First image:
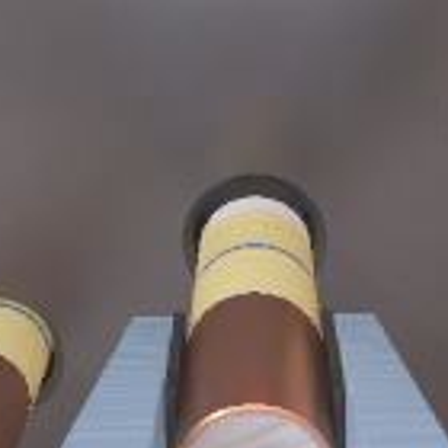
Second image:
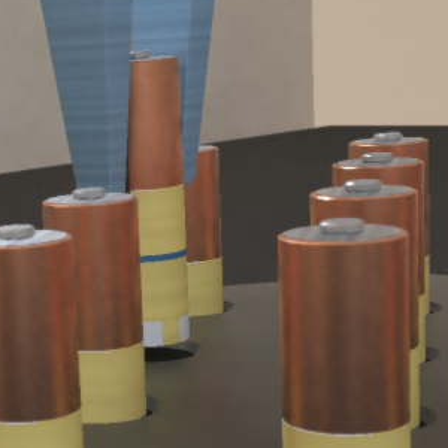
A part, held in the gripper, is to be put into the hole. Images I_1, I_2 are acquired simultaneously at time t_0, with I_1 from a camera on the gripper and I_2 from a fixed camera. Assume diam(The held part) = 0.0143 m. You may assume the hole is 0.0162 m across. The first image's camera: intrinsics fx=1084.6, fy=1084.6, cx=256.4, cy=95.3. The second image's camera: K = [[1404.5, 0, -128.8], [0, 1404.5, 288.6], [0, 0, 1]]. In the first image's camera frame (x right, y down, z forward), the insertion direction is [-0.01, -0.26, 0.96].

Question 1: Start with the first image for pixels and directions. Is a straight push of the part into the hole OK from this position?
Yes. It's lined up and straight, so guide it straight in.
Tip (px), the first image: x=255, y=247
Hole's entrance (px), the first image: x=254, y=242
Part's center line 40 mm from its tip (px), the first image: x=254, y=417
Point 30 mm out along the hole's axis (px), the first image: x=255, y=355
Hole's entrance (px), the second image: x=149, y=349
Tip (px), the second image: x=149, y=339
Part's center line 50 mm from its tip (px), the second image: x=136, y=58
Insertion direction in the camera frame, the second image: [0.07, 0.98, 0.17]
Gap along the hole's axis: 1.9 mm
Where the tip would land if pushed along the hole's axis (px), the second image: x=149, y=349
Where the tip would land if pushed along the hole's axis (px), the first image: x=255, y=241
